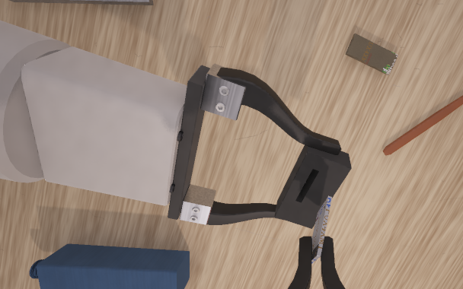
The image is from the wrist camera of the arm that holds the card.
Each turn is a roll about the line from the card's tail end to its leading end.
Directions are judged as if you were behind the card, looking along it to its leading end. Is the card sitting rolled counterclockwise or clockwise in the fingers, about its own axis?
clockwise

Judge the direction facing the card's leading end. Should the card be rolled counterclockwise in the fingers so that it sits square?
no

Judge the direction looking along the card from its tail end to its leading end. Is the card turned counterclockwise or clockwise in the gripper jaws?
clockwise

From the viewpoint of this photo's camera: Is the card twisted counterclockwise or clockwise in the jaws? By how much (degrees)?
14° clockwise
